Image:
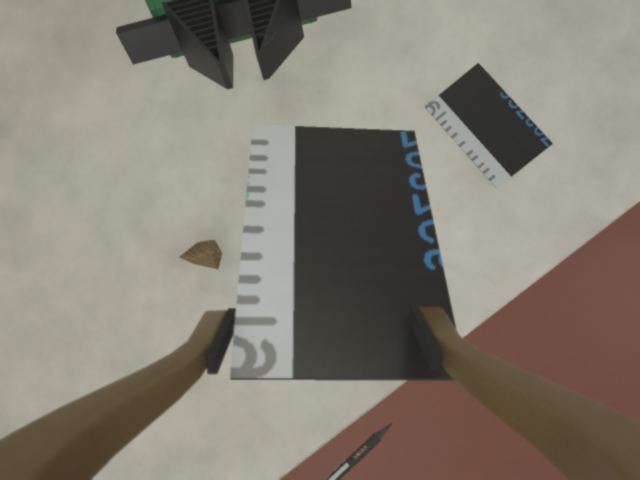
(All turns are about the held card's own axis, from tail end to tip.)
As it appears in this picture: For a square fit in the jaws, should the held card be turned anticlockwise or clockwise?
anticlockwise

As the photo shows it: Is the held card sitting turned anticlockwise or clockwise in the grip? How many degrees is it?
clockwise, 5°
